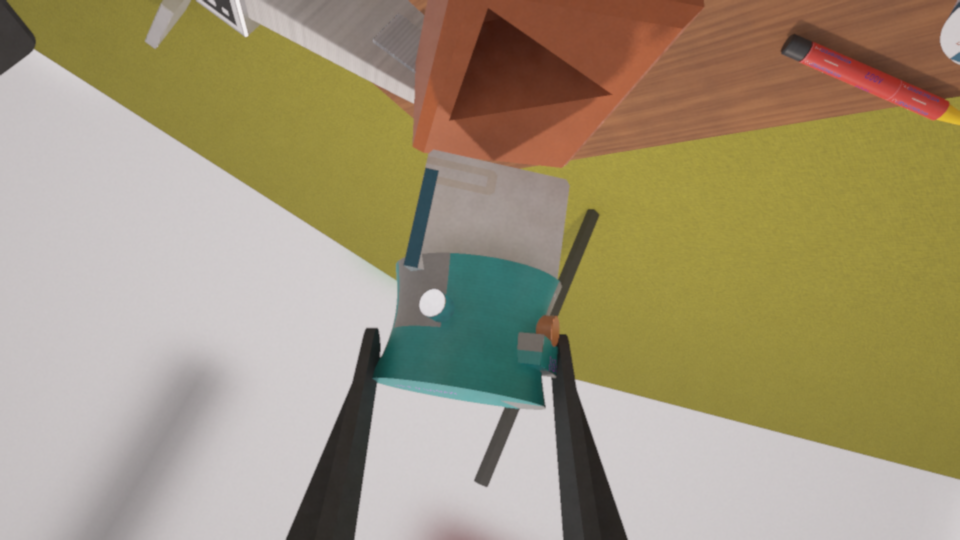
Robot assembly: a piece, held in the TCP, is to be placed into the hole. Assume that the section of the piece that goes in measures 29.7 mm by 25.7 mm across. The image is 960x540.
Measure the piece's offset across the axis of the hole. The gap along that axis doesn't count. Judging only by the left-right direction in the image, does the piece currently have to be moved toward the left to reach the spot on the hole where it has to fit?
No
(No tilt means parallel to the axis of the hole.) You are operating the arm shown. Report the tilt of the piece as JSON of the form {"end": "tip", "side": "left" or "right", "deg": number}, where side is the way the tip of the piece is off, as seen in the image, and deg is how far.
{"end": "tip", "side": "right", "deg": 9}
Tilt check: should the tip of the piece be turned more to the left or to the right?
left
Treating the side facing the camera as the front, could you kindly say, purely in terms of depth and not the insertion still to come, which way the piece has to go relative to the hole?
Toward the front
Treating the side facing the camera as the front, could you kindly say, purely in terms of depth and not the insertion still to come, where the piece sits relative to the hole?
Behind it
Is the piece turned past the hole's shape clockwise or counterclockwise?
counterclockwise
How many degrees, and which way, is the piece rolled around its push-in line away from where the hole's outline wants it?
35° counterclockwise.
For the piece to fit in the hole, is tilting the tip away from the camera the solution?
No
